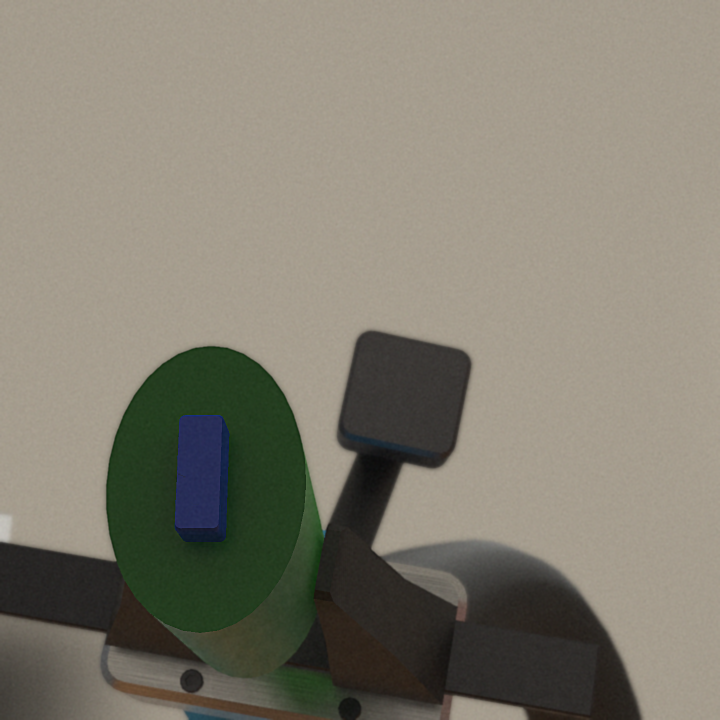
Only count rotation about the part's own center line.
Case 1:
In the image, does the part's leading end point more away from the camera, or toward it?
Toward

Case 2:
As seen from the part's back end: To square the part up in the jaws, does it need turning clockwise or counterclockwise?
Counterclockwise

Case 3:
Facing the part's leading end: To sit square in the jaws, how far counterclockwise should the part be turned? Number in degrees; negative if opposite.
-10
